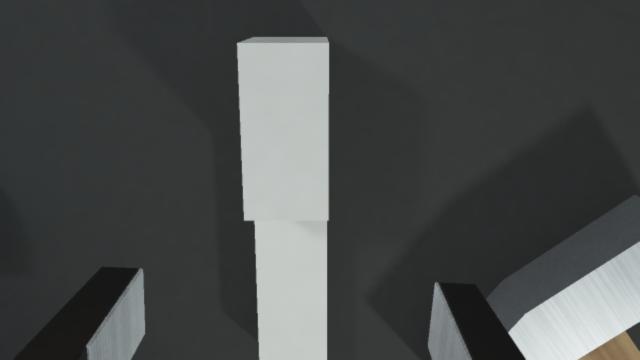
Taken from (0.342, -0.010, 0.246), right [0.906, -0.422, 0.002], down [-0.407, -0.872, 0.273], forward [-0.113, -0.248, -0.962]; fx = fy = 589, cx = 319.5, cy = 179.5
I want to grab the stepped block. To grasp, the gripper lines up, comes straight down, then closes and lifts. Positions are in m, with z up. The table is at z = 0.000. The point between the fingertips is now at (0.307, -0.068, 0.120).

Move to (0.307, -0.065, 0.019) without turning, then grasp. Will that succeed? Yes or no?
Yes

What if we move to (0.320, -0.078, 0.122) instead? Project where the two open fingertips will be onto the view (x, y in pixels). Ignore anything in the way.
(214, 319) and (503, 332)

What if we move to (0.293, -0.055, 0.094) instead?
(103, 237) and (350, 248)

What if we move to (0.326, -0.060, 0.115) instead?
(206, 232) and (492, 246)

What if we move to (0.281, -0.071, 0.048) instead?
(143, 243) and (332, 252)

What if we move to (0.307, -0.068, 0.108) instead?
(157, 279) and (422, 291)

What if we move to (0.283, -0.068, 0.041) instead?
(148, 225) and (332, 234)
